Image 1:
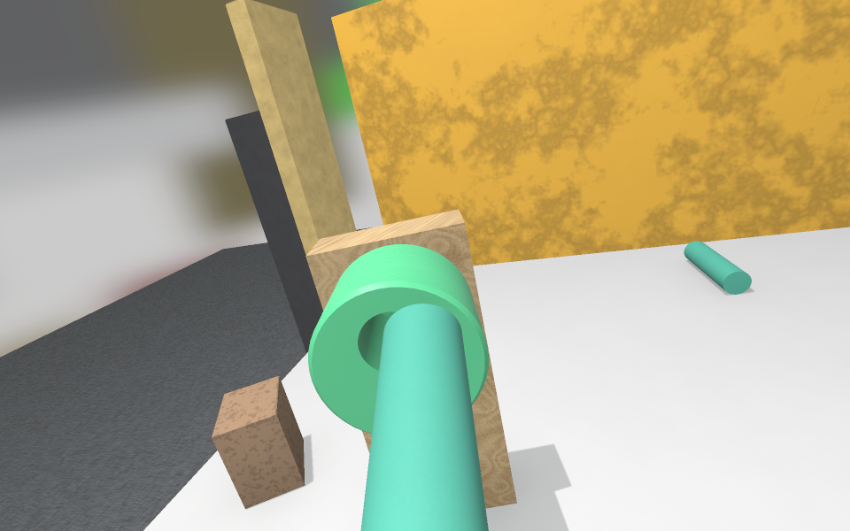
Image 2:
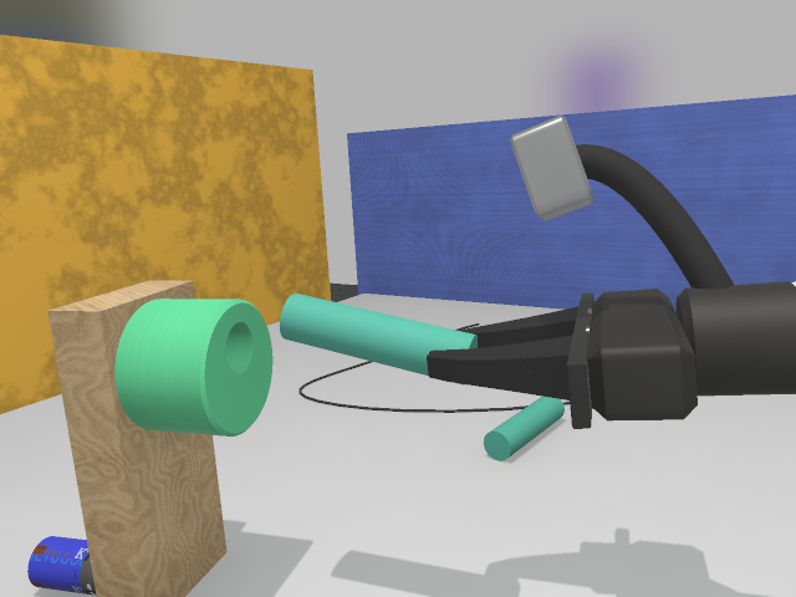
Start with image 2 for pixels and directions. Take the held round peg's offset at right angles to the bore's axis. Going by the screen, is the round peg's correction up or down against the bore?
The correction is down on the screen.
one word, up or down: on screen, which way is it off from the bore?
up
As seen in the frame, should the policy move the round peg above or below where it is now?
Below
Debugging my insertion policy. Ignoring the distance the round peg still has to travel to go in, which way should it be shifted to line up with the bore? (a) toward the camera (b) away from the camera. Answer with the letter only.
a
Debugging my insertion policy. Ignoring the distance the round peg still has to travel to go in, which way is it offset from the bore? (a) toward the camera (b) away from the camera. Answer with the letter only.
b
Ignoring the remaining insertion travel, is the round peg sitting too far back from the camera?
Yes.
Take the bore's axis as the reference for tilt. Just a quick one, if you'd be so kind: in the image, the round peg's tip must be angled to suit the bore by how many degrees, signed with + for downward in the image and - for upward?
+11.6°
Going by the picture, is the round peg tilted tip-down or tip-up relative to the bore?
tip-up
